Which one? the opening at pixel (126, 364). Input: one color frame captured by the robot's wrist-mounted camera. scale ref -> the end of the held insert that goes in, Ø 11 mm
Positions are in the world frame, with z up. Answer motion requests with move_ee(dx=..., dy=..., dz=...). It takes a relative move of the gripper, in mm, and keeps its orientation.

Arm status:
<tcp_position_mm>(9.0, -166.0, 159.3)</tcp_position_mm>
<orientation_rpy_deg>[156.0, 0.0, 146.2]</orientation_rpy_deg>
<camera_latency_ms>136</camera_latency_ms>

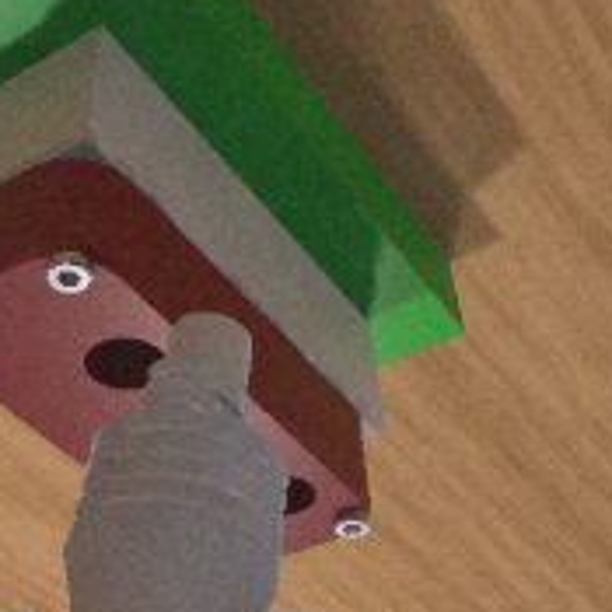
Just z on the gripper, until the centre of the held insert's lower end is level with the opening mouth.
move_ee(dx=0.0, dy=0.0, dz=-8.7)
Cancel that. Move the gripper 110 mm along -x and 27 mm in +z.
move_ee(dx=-110.0, dy=0.0, dz=27.0)
